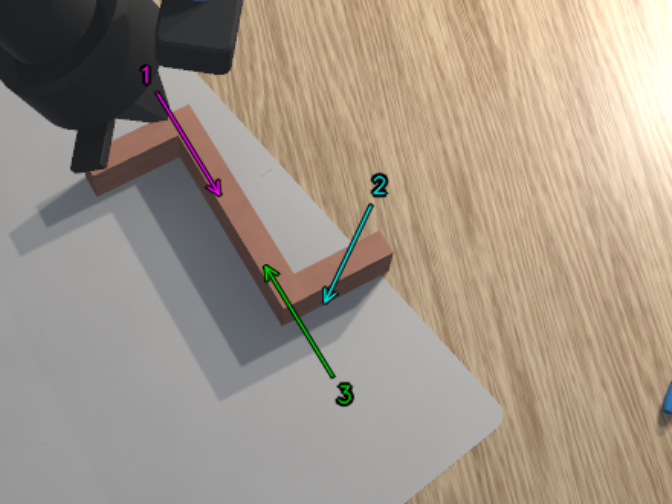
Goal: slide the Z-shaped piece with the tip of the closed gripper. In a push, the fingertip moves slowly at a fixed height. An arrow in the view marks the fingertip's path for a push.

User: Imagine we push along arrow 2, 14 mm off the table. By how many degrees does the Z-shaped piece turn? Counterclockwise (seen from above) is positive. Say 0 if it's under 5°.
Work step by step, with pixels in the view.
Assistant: The push goes from (370, 205) to (325, 301).
In the view, it goes mostly down.
The center of mass is at (234, 213).
The push's line passes right of the center of mass.
Pushing down, right of the center of mass, turns it clockwise.
Answer: -21
